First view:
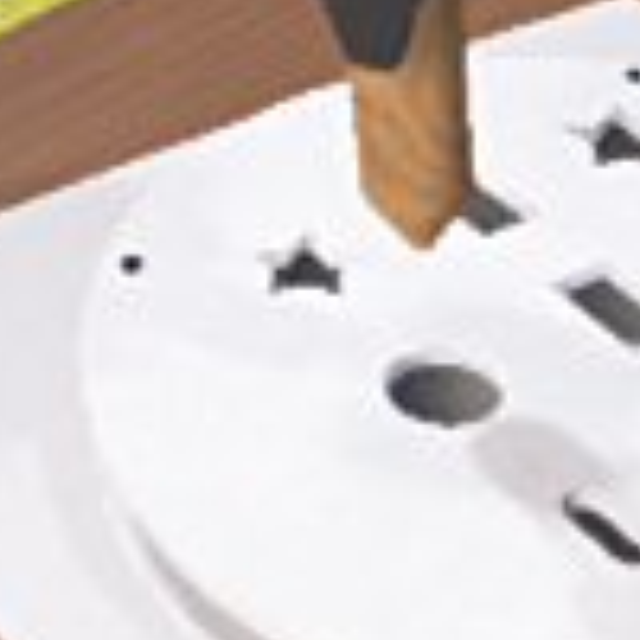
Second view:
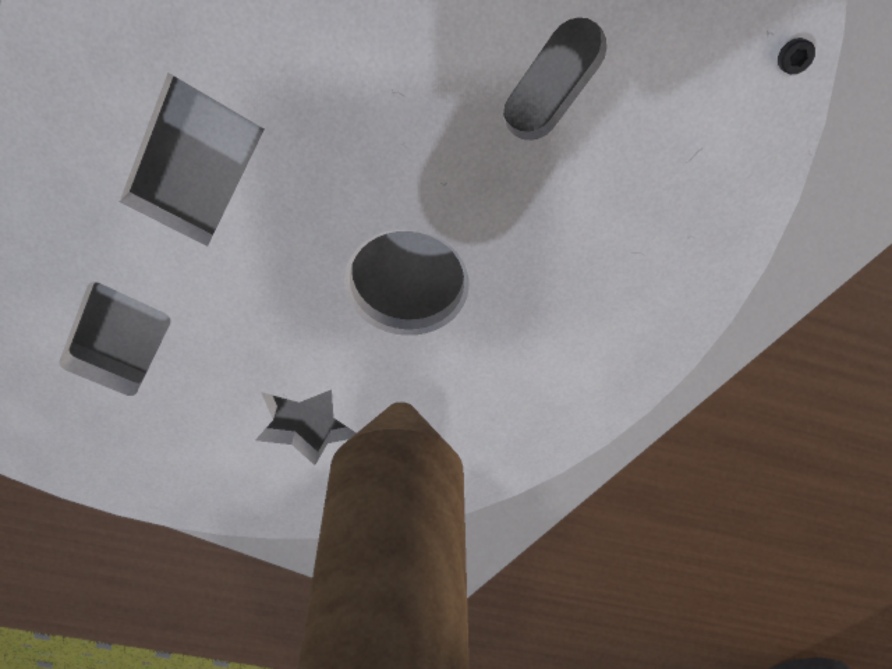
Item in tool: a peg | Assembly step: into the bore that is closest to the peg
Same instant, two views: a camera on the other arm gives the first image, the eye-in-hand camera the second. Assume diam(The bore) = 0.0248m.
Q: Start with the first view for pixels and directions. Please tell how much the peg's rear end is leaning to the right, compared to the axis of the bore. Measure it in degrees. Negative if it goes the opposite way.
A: -5.7
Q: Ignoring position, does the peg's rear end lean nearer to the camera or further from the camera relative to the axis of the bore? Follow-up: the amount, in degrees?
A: Further, 1.7 degrees
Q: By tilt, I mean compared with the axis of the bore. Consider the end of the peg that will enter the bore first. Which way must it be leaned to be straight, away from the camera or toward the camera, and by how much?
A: Away from the camera, 1.7°
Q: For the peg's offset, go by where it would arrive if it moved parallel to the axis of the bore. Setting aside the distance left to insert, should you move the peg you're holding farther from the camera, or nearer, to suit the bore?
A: Nearer
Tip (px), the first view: (422, 246)
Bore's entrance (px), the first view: (445, 383)
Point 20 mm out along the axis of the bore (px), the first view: (450, 305)
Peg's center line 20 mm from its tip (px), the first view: (415, 156)
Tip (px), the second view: (401, 411)
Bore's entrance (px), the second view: (406, 285)
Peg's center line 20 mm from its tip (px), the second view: (394, 509)
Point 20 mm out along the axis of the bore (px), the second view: (401, 340)
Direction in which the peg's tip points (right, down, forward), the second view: [0.00, -0.67, 0.74]
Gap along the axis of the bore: 32.9 mm
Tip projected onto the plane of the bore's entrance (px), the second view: (409, 308)
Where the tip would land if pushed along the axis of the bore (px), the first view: (417, 377)
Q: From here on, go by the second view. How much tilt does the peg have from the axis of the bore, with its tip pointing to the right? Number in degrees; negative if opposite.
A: -0.8
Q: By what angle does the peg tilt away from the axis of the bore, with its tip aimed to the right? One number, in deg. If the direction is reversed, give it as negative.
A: -0.8
